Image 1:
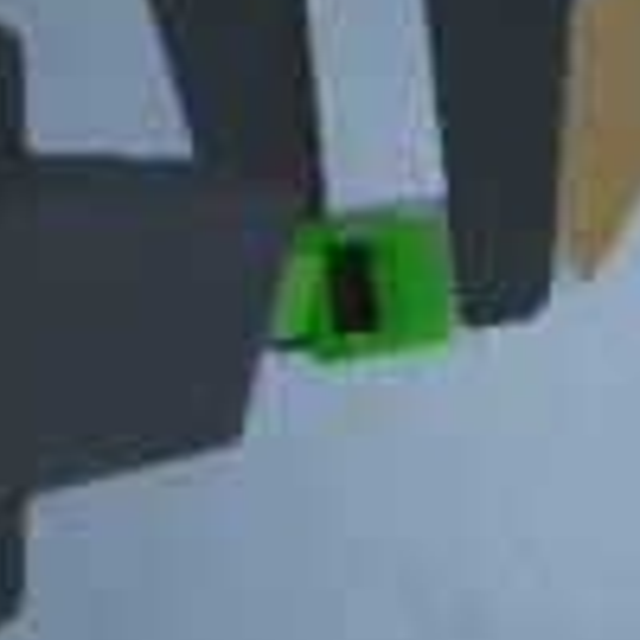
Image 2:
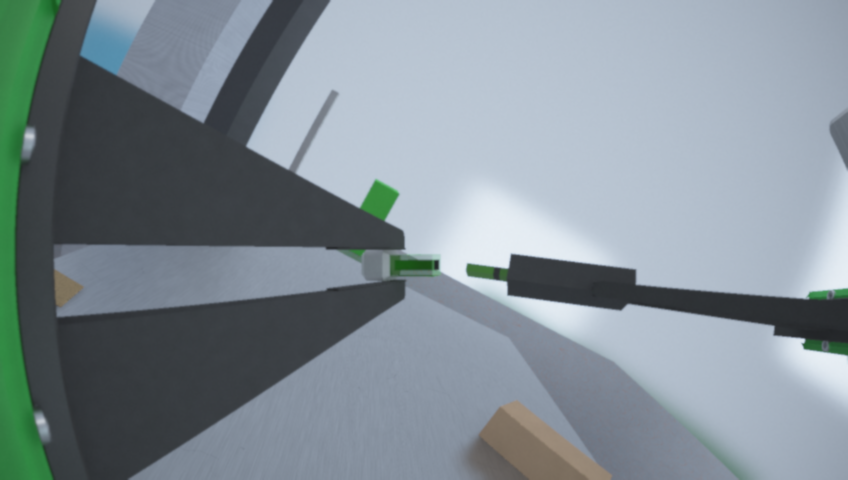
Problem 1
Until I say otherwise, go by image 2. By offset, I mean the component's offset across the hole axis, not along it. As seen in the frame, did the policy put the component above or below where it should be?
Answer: Below
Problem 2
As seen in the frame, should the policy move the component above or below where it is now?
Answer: Above
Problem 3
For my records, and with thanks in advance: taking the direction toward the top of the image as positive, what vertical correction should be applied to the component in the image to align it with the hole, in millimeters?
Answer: +1.6 mm
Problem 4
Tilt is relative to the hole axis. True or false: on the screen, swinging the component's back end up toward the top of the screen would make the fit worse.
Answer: False
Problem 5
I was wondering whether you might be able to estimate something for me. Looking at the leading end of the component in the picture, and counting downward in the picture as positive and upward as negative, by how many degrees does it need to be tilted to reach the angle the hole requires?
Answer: +8°
